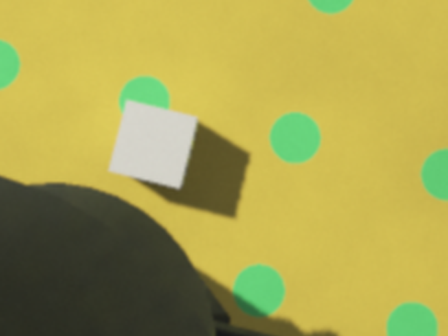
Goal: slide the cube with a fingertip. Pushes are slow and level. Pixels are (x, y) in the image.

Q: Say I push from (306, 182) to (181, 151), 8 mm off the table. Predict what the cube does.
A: It slides along with almost no turn.
